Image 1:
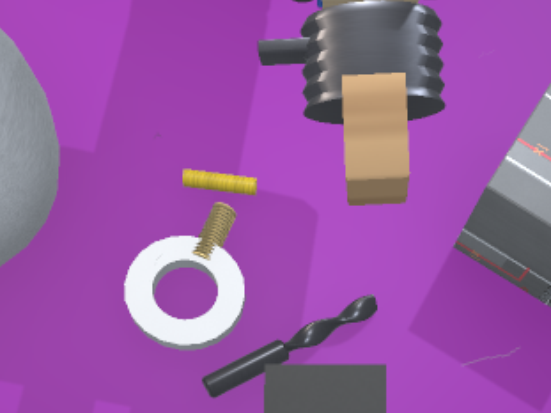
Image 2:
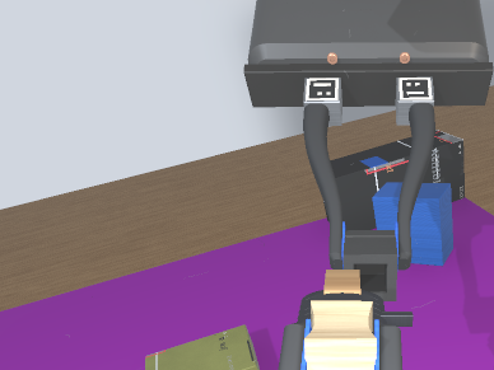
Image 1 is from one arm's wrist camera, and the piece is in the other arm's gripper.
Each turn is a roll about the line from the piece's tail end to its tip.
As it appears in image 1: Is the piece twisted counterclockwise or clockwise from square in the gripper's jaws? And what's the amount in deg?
0°
